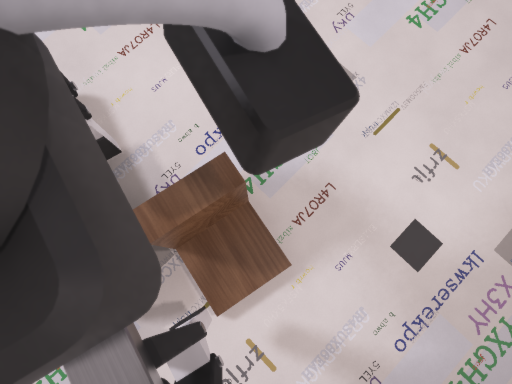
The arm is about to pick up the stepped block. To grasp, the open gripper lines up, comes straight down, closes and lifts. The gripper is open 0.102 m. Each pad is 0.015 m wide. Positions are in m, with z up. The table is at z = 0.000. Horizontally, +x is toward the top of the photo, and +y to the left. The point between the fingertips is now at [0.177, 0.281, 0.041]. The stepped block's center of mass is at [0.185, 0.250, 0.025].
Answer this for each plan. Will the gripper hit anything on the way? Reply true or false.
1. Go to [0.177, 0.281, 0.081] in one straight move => false
